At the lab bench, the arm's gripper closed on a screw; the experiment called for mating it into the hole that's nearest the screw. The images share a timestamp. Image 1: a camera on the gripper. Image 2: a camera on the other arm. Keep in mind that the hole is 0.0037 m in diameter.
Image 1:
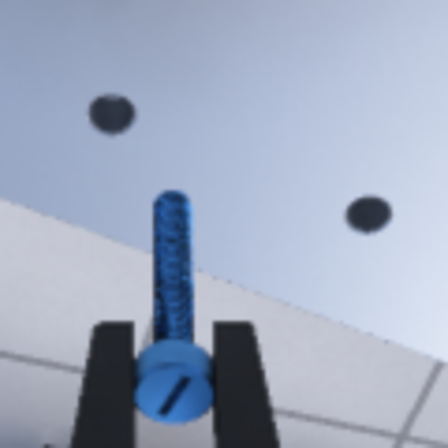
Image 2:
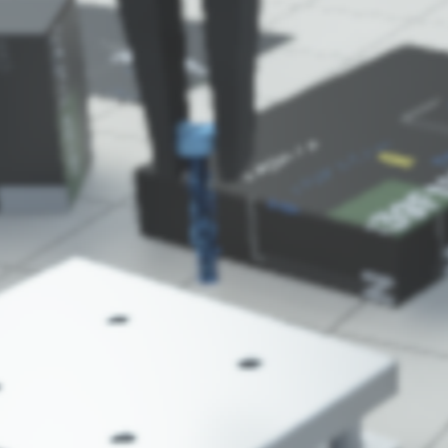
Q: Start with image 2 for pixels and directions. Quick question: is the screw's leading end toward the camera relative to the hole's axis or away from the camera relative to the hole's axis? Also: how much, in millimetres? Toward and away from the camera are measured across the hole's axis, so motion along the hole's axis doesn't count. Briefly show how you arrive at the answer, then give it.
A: Image 2: leading end at [208, 281], hole at [249, 363]
Image 1: leading end at [172, 204], hole at [111, 114]
Let g be the gap along the axis, d the offset away from image 2's camera, and s the offset to the right in image 2
s ≈ -4.5 mm
In image 2 it looks 11.1 mm out along the axis: 0.89 g + 0.46 d = 11.1
In image 1 it looks 6.7 mm out along the axis: 0.55 g + 0.78 d + 0.29 s = 6.7
Solving: g = 11.3 mm, d = 2.3 mm
Answer: Away, 2.3 mm
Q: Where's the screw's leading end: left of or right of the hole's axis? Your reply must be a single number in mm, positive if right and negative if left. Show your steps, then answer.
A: Leading end at [208, 281], hole at [249, 363]
Gap along the axis ≈ 11.5 mm
Pushed straight in, it lands at [215, 359]
Its miss has a component of 33.8 px left
Scale that way ≈ 7.49 px/mm
Offset = 33.8 / 7.49 = 4.5 mm
Answer: -4.5
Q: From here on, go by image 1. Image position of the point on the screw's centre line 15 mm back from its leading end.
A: [173, 333]
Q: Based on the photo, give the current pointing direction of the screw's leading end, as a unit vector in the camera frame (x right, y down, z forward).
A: [0.00, -0.61, 0.79]
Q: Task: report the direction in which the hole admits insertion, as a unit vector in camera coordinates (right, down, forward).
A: [0.00, -0.61, 0.80]
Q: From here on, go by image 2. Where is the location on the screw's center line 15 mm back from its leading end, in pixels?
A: [199, 175]
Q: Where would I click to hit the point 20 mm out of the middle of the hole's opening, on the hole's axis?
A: [239, 225]
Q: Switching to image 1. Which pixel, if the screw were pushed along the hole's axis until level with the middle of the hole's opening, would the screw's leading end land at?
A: [171, 121]
